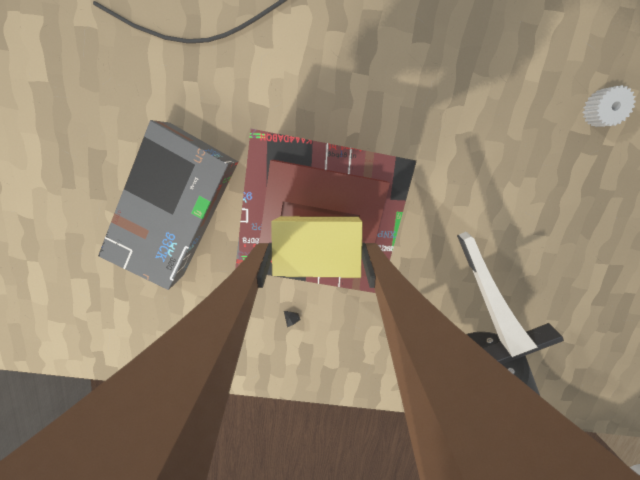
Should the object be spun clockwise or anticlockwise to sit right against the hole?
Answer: clockwise

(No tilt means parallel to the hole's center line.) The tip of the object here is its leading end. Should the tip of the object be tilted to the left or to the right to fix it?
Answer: The tip should be tilted to the left.

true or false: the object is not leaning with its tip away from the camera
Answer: false

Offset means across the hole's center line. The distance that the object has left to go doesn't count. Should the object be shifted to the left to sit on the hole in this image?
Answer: Yes

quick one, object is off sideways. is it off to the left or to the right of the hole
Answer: to the right
